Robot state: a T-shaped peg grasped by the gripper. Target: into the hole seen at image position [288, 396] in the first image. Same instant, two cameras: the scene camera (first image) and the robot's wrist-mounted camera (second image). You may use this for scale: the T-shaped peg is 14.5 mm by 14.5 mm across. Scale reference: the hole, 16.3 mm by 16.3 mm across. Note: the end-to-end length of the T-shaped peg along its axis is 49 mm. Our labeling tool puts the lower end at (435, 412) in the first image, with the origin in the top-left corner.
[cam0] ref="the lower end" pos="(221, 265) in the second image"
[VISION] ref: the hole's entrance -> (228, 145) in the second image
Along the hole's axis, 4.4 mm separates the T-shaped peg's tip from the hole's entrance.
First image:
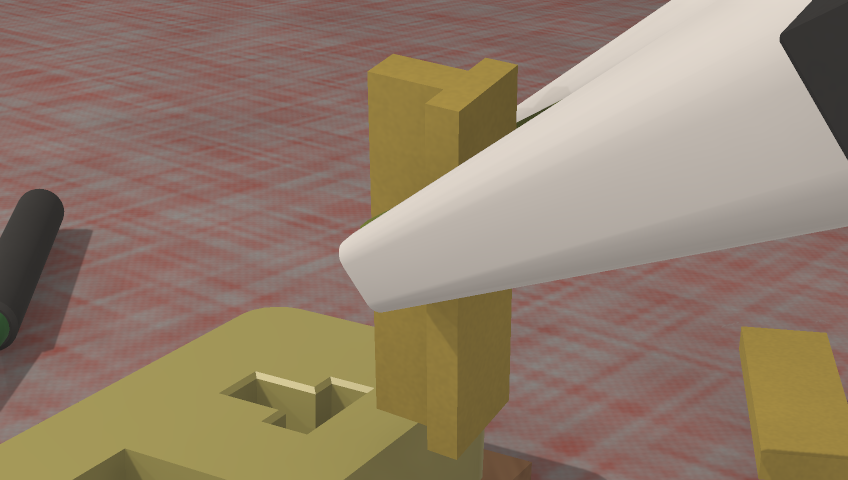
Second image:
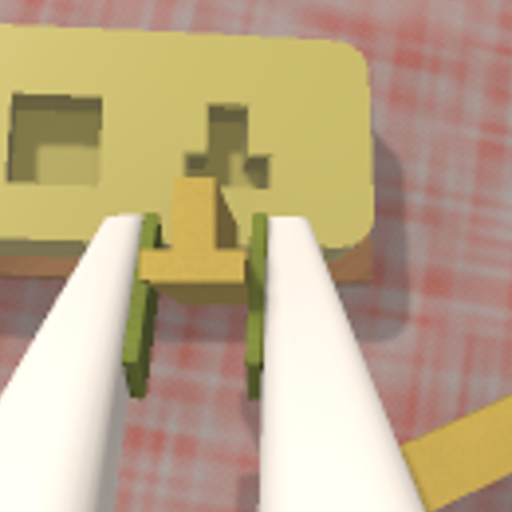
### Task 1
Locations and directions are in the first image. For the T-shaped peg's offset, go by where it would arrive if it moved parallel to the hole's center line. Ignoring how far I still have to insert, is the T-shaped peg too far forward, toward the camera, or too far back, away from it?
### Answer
It's too far forward.

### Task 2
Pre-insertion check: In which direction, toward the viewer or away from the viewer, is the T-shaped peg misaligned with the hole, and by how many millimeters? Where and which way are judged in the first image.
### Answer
Toward the viewer, 14.1 mm

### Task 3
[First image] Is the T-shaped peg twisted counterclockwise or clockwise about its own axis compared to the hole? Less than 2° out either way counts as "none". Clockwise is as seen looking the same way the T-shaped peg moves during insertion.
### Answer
none

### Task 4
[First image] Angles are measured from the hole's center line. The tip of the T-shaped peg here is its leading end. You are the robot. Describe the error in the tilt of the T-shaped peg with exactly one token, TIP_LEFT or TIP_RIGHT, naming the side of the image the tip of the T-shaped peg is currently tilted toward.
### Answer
TIP_RIGHT

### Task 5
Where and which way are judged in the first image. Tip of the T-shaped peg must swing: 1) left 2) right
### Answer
1

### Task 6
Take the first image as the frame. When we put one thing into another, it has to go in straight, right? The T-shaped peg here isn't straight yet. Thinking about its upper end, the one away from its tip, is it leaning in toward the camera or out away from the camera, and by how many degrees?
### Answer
In toward the camera, 11 degrees.
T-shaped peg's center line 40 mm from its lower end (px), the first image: (434, 142)
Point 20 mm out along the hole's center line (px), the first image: (288, 263)
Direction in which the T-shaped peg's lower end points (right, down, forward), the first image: [0.01, 0.86, 0.51]
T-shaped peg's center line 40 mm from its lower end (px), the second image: (199, 237)
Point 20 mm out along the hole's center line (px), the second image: (242, 114)
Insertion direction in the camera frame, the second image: [-0.21, 0.30, 0.93]
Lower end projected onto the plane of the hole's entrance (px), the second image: (219, 269)
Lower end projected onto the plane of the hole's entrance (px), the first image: (434, 442)
